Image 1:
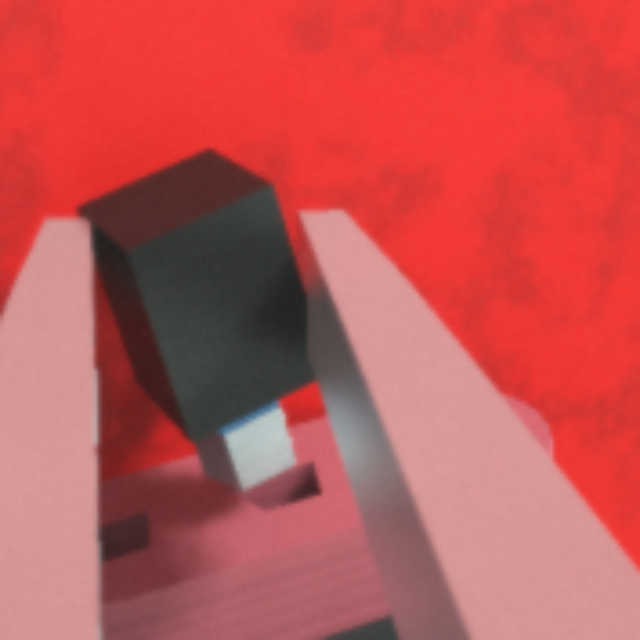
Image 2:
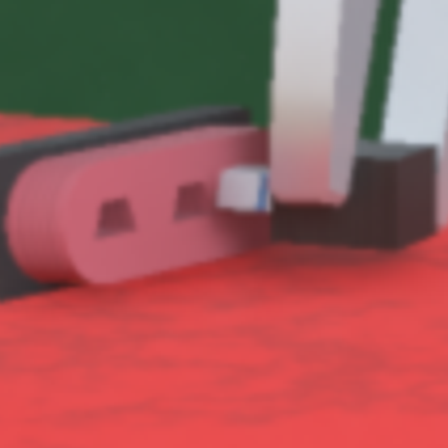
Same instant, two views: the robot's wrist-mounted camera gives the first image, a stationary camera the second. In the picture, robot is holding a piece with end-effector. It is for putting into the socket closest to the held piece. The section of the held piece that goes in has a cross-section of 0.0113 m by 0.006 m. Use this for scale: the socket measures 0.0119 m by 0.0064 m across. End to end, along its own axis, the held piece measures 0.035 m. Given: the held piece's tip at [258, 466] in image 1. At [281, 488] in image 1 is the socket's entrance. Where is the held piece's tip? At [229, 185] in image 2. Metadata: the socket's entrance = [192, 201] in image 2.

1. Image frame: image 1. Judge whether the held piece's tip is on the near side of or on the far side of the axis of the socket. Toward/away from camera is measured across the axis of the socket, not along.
near side
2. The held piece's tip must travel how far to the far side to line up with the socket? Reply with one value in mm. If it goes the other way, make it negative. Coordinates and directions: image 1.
3.8
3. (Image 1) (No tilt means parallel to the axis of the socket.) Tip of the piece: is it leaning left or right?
Right.
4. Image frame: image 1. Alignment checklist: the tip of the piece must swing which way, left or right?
left
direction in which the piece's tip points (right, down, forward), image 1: [0.30, 0.91, 0.28]
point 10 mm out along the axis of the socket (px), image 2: [237, 202]
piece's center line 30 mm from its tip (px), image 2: [389, 195]
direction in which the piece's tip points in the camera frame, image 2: [-0.77, -0.08, 0.63]
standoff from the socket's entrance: 5.5 mm
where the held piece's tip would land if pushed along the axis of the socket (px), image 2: [204, 184]
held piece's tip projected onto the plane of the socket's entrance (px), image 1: [262, 508]
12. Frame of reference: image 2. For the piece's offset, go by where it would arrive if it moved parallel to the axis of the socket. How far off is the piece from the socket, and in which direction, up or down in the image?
3.1 mm up
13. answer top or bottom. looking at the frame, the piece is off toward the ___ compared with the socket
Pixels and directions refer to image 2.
top
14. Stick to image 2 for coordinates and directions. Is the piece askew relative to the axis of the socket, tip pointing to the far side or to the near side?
near side
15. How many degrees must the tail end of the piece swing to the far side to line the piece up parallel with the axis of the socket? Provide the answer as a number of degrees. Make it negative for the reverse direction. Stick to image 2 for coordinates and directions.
-12
